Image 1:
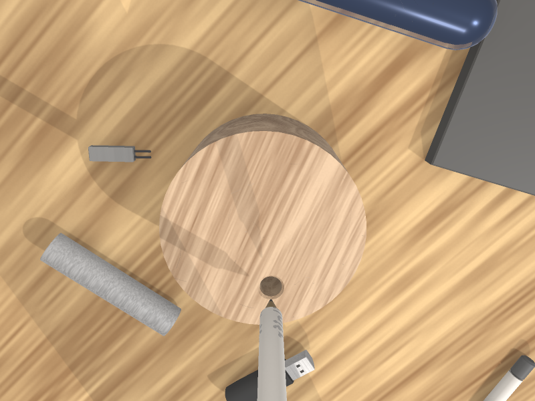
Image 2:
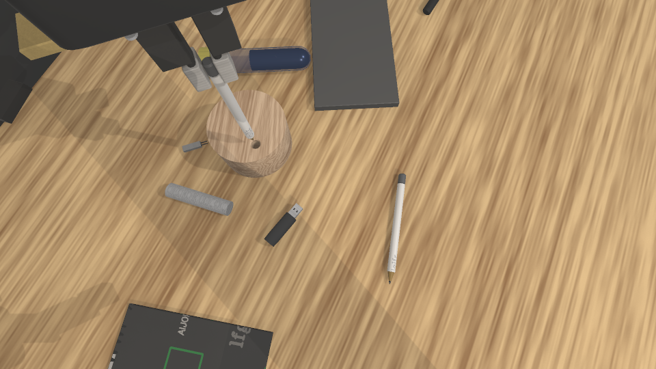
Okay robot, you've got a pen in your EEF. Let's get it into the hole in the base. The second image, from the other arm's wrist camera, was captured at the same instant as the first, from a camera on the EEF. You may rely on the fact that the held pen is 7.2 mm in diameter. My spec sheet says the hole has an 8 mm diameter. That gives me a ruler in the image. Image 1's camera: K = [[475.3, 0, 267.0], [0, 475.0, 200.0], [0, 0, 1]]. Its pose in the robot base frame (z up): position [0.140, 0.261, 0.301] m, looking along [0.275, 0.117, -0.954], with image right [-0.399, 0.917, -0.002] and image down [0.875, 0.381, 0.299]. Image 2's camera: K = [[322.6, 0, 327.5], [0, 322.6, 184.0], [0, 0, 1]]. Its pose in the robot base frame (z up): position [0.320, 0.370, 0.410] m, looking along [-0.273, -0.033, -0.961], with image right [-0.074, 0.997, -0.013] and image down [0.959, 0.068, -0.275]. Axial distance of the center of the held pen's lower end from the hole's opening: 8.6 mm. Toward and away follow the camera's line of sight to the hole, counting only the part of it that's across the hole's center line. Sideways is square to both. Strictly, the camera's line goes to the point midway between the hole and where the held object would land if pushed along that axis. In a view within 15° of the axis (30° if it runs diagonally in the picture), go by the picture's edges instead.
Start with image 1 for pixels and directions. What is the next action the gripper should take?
It's lined up and straight, so guide it straight in.
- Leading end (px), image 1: (270, 300)
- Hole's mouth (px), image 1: (270, 287)
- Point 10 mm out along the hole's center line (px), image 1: (270, 301)
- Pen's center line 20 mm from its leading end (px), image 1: (271, 333)
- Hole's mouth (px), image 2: (255, 143)
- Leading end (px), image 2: (253, 140)
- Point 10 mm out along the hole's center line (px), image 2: (252, 139)
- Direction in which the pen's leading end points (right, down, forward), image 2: [0.01, 0.28, 0.96]
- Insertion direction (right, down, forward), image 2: [0.01, 0.27, 0.96]
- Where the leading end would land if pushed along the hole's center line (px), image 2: (255, 144)
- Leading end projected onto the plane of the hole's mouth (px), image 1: (270, 288)
